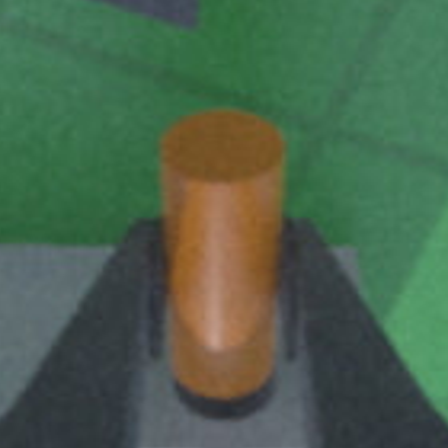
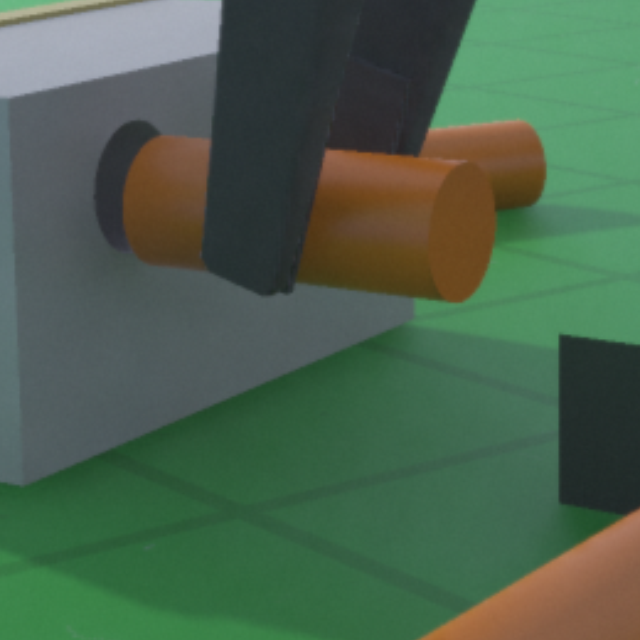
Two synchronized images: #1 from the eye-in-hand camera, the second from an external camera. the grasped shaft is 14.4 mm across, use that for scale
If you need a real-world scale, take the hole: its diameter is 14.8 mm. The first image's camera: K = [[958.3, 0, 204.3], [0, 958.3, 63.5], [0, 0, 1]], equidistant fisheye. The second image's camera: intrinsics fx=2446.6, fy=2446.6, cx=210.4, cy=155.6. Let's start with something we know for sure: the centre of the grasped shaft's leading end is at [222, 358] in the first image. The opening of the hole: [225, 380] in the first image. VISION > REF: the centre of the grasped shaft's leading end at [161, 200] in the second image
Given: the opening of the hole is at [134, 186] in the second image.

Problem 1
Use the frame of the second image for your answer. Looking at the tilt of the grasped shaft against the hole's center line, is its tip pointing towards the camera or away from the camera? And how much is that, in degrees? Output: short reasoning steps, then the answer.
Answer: Tip at [161, 200]
30 mm back along its center line: [399, 225]
If it were straight, that would be at [399, 225]
The difference has a component of 0.0 px towards the camera
At about 4.74 px/mm, that's 0.0 / 4.74 = 0.0 mm
Its rear end leans asin(0.0 / 30) = 0° that way
So: 0°
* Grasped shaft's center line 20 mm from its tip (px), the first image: [222, 255]
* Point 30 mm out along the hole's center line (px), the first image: [225, 222]
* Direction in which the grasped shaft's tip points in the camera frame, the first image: [0.01, 0.85, 0.52]
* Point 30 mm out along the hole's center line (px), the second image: [369, 210]
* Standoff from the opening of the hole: 3.3 mm
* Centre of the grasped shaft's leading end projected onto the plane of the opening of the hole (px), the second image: [136, 198]
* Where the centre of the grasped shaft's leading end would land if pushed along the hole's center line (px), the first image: [222, 373]
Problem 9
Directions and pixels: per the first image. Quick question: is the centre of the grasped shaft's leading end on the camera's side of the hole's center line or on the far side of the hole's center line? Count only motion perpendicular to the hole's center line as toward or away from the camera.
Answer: Far side
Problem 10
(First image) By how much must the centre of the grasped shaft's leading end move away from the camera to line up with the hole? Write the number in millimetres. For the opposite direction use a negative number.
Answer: -1.3
